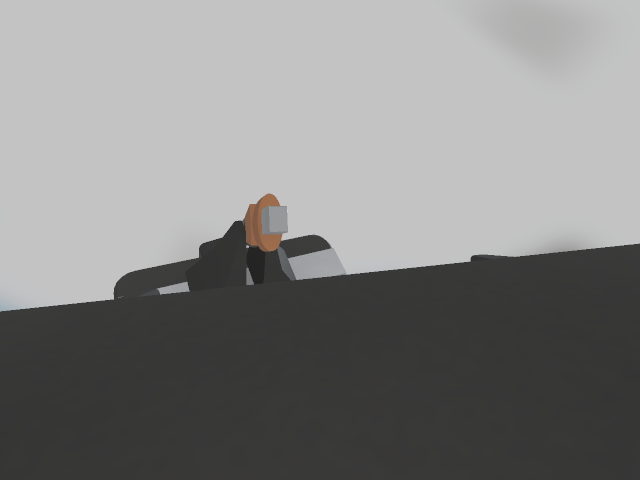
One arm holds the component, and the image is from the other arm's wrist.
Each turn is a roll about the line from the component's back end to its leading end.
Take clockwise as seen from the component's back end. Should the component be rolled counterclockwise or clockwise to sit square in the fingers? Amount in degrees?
10° clockwise
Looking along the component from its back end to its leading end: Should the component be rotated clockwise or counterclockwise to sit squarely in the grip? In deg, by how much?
10° clockwise
